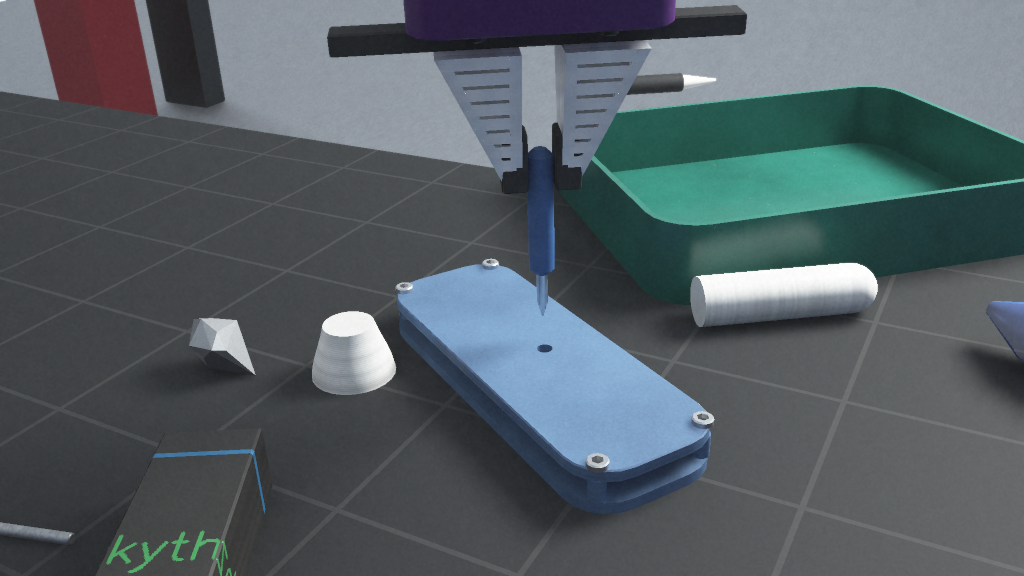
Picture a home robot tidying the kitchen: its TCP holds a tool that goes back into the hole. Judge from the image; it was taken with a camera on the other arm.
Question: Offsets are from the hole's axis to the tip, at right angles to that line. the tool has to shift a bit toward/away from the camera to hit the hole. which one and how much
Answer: toward, 5.5 mm

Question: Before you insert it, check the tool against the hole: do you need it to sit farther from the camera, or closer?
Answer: Closer

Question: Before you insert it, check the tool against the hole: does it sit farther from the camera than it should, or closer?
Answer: Farther
